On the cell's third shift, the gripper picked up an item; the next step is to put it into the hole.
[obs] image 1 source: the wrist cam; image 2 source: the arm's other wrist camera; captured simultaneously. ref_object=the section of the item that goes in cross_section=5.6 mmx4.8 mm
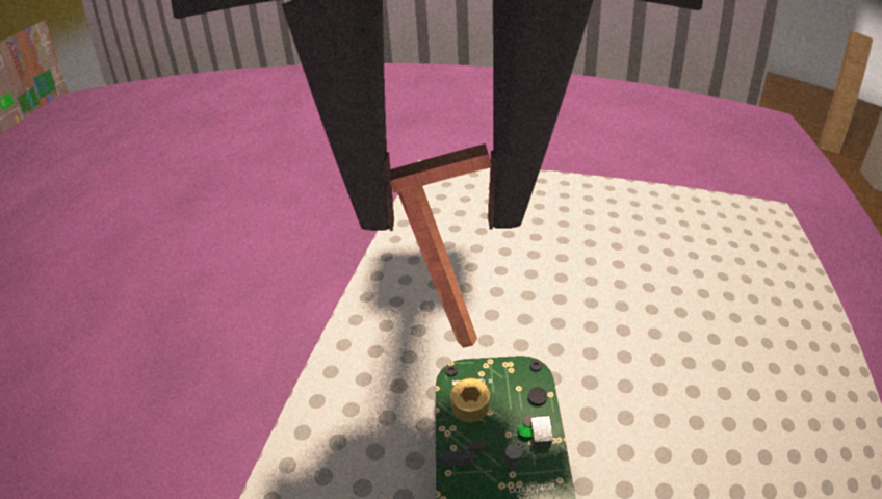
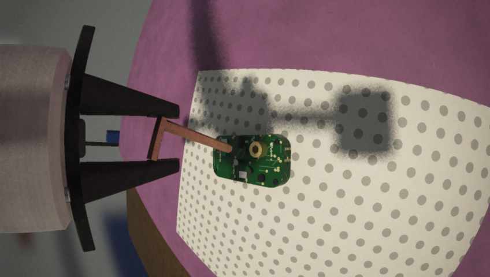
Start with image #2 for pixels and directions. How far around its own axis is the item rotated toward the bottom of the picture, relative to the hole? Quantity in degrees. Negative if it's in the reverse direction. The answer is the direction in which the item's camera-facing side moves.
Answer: 0

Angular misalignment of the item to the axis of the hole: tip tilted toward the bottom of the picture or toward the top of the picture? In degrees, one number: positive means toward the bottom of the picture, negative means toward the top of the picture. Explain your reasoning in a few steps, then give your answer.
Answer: Tip at [229, 148]
50 mm back along its center line: [160, 123]
If it were straight, that would be at [153, 148]
The difference has a component of 24.8 px toward the top of the picture
At about 2.12 px/mm, that's 24.8 / 2.12 = 11.7 mm
Its tail end leans asin(11.7 / 50) = 14° that way, so its tip points toward the bottom of the picture
Final answer: +14

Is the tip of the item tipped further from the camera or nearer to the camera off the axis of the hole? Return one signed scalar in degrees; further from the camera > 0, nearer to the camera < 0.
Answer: +5
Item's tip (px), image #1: [467, 341]
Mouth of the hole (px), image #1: [470, 393]
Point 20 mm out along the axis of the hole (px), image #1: [470, 355]
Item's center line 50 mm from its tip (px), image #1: [405, 176]
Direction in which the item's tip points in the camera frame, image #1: [0.29, 0.78, 0.55]
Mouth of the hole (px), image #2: [255, 149]
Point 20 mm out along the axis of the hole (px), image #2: [235, 149]
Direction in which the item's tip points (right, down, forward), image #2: [0.59, 0.27, 0.76]
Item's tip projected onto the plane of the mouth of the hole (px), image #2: [255, 148]
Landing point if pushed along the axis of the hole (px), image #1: [468, 393]

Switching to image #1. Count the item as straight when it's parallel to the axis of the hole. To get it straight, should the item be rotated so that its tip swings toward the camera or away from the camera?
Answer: Away from the camera

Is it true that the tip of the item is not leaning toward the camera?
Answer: No
